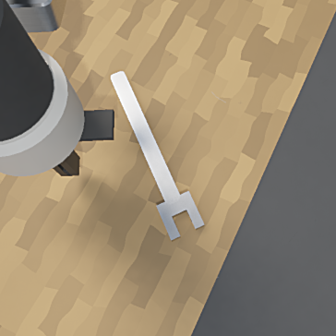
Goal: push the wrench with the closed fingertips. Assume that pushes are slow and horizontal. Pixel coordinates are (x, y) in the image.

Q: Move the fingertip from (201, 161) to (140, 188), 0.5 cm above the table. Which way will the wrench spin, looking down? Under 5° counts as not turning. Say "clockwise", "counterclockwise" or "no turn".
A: clockwise
